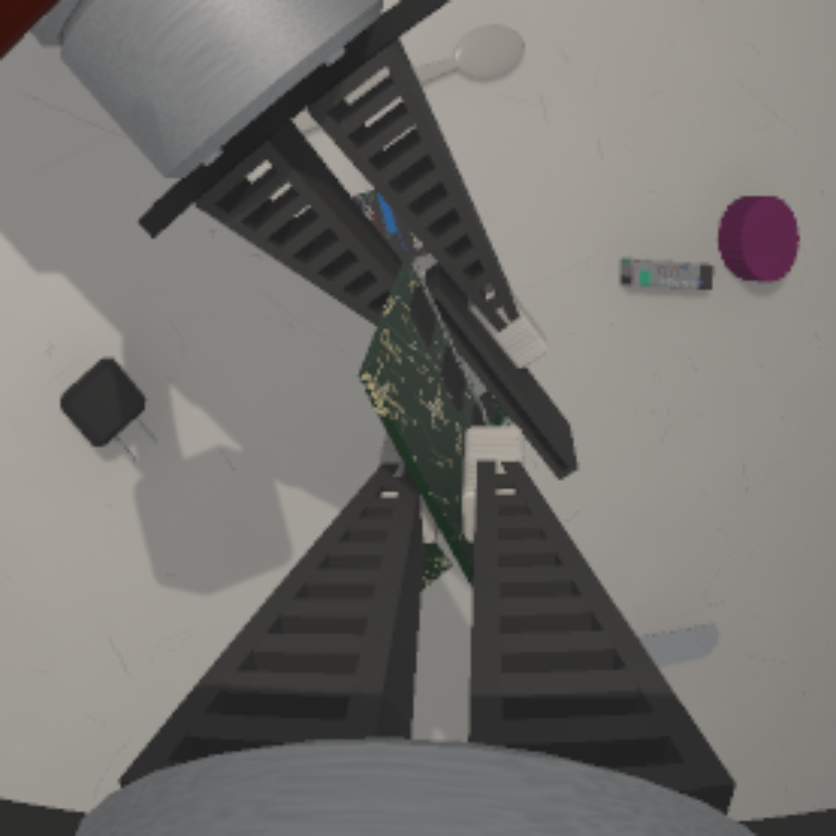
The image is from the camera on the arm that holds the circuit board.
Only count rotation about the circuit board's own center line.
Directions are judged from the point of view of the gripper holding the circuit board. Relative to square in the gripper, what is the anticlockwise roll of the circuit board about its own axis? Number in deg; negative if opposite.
+21.7
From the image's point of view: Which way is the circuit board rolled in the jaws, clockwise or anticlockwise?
anticlockwise
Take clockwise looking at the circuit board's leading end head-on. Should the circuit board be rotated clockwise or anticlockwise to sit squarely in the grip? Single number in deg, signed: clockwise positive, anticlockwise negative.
-21.7
